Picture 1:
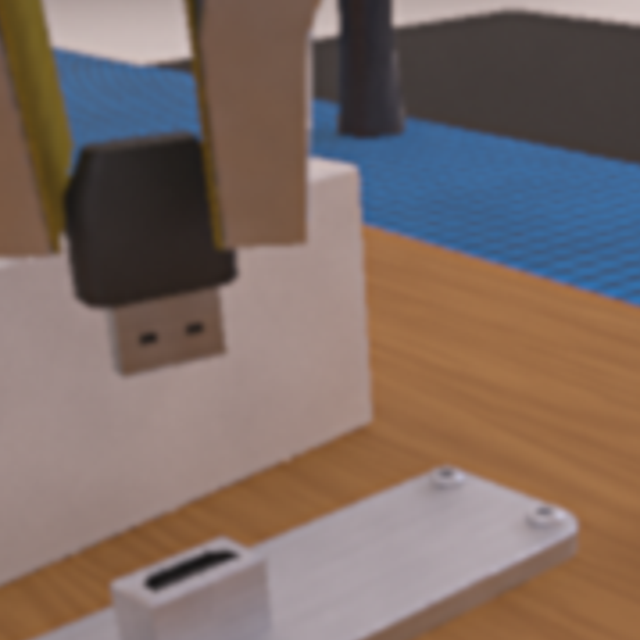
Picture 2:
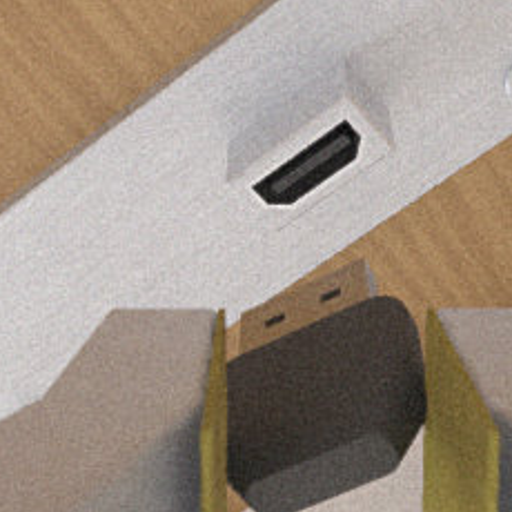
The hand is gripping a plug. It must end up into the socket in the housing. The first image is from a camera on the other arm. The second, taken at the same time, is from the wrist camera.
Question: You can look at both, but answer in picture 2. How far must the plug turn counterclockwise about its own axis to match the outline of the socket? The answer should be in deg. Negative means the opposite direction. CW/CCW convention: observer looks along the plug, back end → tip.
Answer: +11

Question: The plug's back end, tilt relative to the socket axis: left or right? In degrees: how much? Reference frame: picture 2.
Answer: 0 deg

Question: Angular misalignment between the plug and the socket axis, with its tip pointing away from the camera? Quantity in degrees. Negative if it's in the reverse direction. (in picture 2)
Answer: 0

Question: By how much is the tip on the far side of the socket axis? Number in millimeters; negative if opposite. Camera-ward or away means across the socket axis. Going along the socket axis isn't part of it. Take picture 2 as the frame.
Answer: -0.4

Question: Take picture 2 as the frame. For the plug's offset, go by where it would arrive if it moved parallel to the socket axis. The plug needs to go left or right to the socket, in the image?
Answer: Right

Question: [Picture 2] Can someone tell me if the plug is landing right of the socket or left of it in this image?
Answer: It's landing left of it.

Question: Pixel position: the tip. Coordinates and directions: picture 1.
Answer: (168, 362)

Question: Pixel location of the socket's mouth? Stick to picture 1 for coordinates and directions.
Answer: (188, 568)

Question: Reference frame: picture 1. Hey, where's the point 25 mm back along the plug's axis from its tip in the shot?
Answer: (141, 154)

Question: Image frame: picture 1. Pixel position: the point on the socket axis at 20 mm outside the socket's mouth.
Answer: (170, 429)

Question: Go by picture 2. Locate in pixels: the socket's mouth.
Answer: (310, 167)

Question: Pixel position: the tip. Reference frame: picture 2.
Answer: (311, 300)

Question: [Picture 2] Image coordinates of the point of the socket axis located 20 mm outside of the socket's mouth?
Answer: (316, 255)

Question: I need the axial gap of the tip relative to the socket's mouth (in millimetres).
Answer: 29.0 mm

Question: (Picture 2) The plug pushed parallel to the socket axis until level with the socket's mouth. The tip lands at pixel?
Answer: (303, 165)

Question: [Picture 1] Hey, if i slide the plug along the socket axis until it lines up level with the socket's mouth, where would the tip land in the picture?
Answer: (194, 569)
